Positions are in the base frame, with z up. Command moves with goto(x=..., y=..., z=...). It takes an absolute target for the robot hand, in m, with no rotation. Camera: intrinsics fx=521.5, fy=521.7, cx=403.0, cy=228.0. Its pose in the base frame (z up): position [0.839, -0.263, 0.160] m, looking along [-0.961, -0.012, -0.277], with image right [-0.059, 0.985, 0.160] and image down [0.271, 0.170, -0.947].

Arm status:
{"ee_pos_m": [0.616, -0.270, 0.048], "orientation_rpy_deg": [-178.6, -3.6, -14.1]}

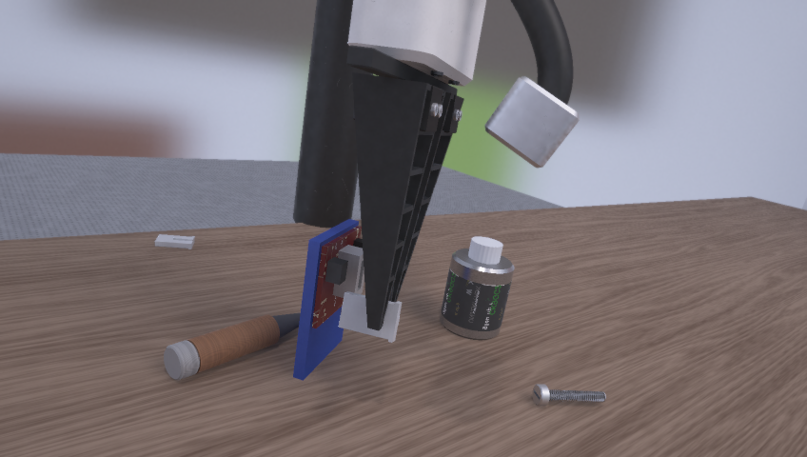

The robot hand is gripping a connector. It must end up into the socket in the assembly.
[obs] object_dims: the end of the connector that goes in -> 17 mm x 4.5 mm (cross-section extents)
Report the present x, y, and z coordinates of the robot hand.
[0.616, -0.270, 0.048]
